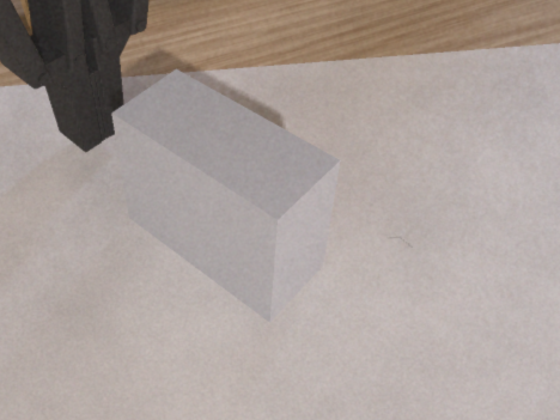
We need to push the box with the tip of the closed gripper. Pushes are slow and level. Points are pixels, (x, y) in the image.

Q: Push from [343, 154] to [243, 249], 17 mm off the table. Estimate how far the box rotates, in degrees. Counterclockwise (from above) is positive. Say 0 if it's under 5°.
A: -50
